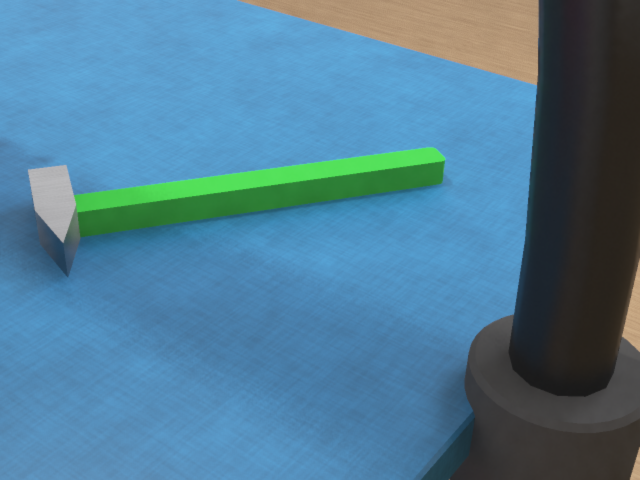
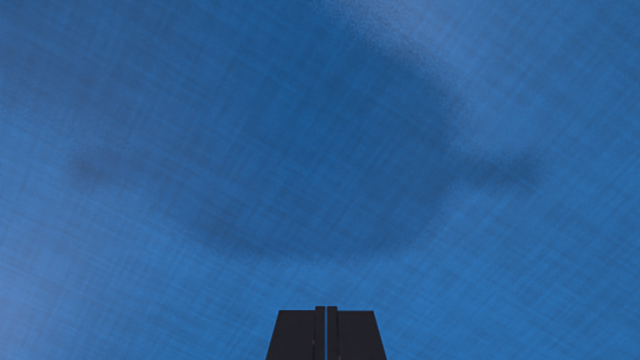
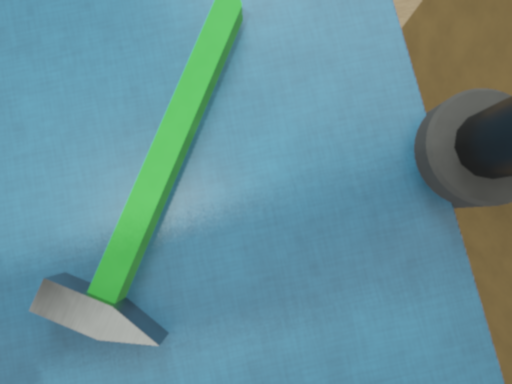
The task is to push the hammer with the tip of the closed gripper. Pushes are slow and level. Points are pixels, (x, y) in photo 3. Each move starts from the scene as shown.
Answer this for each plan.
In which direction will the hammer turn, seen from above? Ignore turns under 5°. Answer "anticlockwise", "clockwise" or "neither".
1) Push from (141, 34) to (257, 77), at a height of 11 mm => clockwise
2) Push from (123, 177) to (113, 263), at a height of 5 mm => clockwise
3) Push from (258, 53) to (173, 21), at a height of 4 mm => anticlockwise
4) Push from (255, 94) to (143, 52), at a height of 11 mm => anticlockwise
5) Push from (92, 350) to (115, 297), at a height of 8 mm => anticlockwise
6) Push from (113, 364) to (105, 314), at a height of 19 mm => neither
